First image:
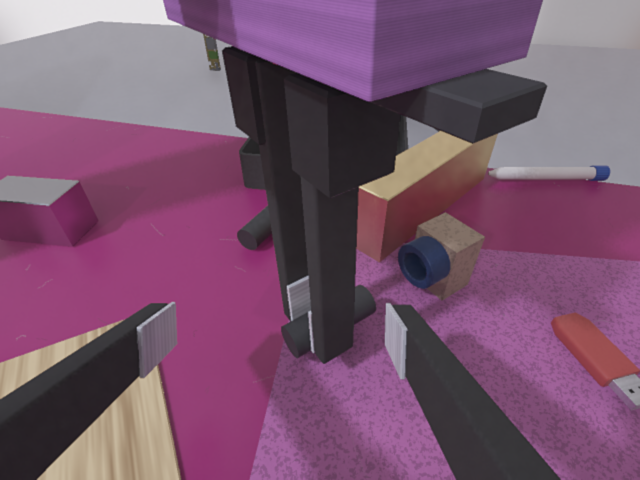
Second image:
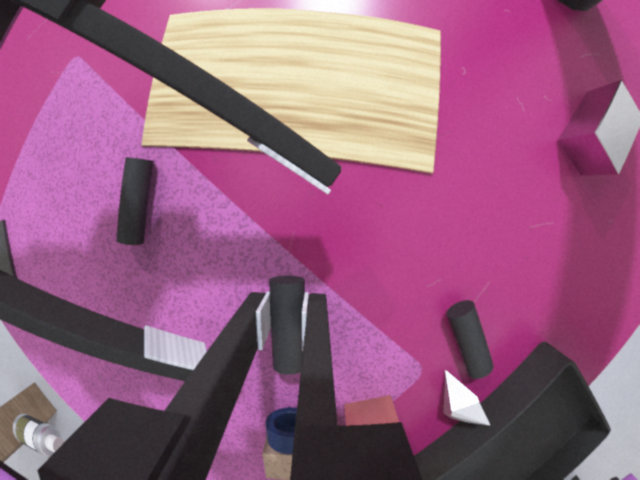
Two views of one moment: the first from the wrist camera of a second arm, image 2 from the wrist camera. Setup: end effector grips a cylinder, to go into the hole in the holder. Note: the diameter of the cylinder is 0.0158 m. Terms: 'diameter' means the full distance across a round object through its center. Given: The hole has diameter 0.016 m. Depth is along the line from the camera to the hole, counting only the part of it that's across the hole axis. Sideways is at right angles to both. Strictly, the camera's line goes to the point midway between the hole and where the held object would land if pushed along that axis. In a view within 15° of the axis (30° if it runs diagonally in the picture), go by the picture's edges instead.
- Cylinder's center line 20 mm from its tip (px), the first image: [332, 317]
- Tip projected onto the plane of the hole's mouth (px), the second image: [291, 415]
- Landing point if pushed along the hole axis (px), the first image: [412, 273]
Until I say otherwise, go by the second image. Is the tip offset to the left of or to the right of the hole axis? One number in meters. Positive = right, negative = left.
0.0011
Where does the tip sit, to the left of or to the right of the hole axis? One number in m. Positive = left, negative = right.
-0.0011
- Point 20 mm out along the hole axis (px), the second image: [288, 391]
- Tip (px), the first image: [365, 299]
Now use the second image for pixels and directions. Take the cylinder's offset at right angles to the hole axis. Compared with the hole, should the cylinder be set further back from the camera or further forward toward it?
Further forward
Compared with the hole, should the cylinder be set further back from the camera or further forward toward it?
Further forward
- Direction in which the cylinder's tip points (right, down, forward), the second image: [-0.01, 0.99, 0.12]
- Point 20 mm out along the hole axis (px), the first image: [385, 282]
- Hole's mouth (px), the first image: [414, 267]
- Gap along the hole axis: 0.0317 m
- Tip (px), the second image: [289, 366]
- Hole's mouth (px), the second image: [289, 421]
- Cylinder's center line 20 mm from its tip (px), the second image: [287, 329]
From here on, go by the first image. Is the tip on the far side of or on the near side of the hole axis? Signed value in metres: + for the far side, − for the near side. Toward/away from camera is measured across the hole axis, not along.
0.0045
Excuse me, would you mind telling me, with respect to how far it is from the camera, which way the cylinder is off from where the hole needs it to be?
Too far from the camera
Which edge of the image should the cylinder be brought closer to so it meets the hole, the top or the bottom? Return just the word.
top
